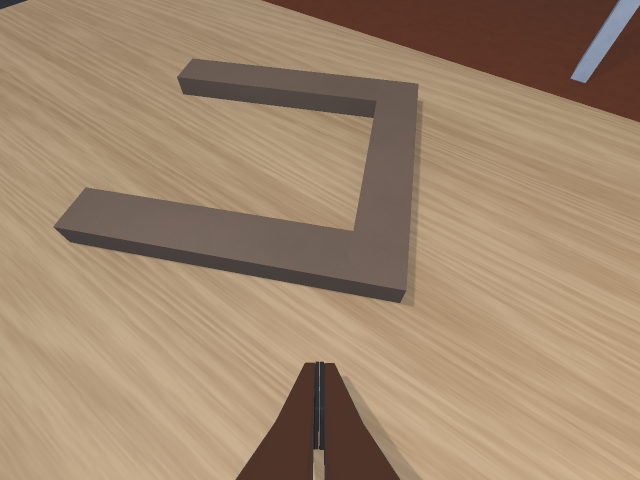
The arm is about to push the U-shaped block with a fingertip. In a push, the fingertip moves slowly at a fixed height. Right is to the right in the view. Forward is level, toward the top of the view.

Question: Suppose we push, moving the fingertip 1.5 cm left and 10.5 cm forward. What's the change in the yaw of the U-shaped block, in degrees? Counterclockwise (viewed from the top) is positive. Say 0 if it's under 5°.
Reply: 0
